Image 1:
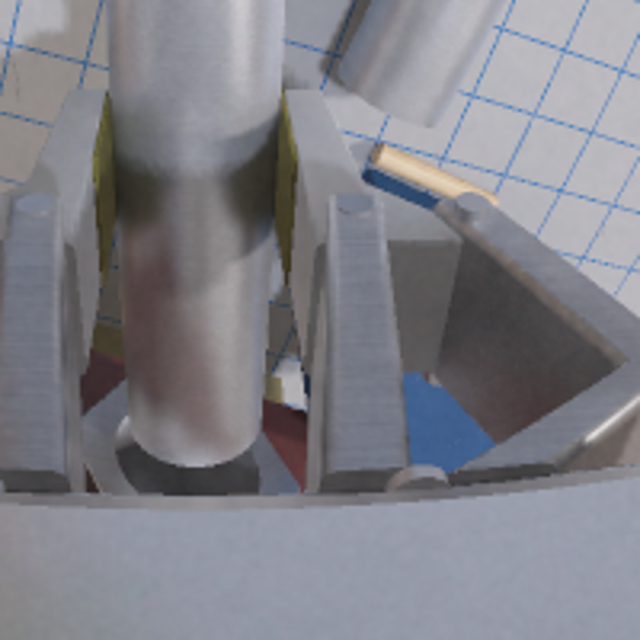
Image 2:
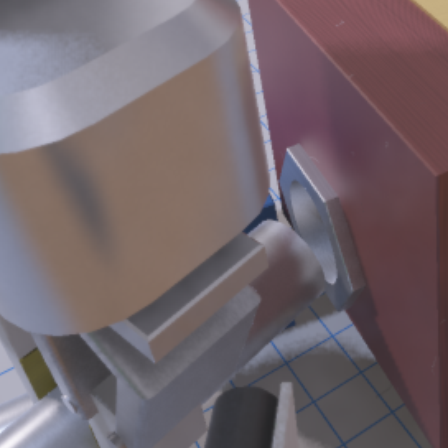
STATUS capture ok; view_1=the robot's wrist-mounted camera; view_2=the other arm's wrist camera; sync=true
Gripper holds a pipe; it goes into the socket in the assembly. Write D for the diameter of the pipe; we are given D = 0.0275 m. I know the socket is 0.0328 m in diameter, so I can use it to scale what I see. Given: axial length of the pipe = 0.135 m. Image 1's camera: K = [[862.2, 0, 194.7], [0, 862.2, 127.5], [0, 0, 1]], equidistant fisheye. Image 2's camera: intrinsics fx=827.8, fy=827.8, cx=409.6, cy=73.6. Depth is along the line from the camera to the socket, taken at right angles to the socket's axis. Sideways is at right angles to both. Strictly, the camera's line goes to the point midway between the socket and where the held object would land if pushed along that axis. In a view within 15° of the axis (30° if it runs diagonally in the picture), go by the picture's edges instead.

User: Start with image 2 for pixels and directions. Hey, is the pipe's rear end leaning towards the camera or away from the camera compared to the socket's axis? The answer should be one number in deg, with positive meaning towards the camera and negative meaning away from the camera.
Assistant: 15.3
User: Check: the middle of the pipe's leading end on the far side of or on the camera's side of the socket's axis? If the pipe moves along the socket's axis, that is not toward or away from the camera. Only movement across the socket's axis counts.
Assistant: Far side
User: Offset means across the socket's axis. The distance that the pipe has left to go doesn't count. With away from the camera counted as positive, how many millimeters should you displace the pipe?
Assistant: -2 mm
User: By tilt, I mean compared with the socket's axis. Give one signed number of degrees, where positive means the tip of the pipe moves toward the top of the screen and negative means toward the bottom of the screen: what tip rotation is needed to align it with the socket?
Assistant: -16.2
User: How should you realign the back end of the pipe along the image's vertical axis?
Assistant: Tilt it up
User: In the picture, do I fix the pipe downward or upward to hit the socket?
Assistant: Fix it upward in the picture.
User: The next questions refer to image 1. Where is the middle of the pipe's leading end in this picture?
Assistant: (195, 417)
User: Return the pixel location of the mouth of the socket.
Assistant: (189, 460)
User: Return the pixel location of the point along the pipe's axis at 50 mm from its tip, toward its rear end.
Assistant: (195, 216)
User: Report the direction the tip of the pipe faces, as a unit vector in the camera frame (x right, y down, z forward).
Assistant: [0.00, 0.89, 0.46]
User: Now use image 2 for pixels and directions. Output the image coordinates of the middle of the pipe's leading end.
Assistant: (291, 258)
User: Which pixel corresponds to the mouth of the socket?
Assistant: (312, 231)
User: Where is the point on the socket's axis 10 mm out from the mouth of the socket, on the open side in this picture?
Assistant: (281, 244)
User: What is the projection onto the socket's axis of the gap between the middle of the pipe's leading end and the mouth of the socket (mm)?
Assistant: 8 mm
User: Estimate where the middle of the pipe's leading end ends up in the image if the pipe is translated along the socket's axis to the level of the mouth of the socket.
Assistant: (316, 247)
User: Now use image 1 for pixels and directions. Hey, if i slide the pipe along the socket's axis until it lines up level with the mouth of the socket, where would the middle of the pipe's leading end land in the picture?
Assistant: (180, 441)
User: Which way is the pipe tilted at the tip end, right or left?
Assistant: Right
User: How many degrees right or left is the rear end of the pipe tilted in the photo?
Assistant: 20.5° left.
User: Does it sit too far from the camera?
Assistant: Yes.
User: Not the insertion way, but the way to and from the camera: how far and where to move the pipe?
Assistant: 4 mm closer to the camera
